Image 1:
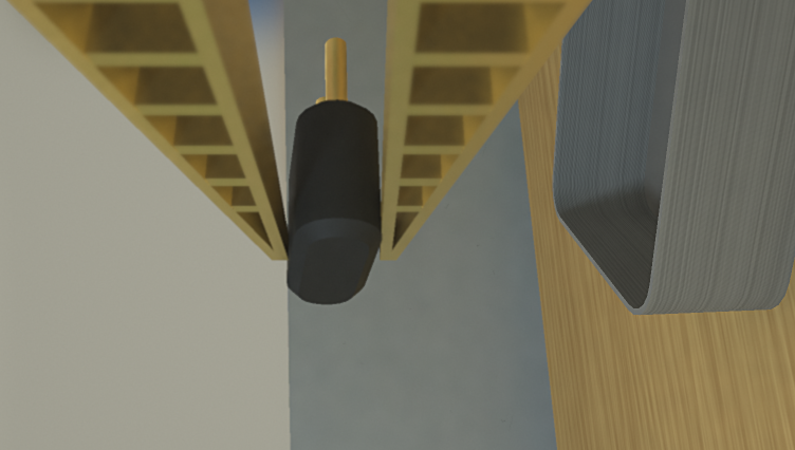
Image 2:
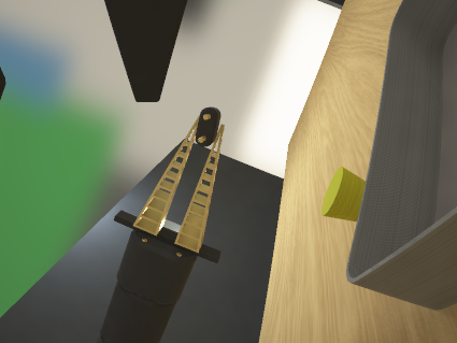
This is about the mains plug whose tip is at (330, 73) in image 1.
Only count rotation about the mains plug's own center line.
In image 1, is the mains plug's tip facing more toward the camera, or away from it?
away

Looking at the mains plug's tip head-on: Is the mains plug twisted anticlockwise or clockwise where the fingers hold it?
anticlockwise

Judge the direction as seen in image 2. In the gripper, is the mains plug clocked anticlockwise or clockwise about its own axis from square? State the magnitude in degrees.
9° anticlockwise
